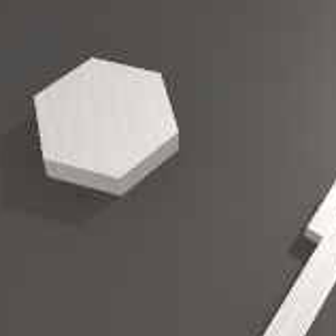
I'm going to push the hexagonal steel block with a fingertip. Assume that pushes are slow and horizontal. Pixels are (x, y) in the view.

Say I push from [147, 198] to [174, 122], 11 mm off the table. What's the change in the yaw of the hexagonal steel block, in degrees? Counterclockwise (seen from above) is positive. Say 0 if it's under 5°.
21
